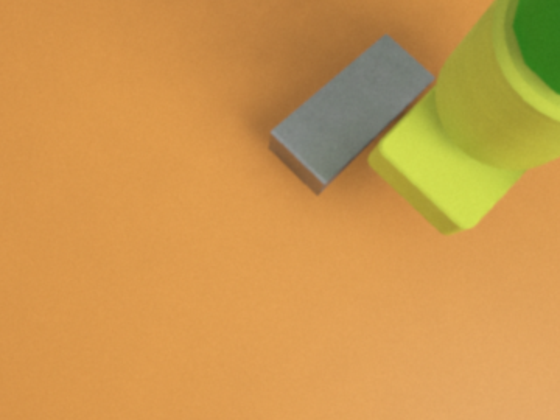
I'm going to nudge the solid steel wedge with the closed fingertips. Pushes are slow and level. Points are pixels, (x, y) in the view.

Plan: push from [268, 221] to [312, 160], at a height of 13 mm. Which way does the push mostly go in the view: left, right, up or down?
up

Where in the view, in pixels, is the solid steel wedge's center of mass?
[338, 124]

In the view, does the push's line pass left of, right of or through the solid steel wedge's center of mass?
Through it

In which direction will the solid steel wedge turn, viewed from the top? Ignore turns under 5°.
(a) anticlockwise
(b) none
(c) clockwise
b
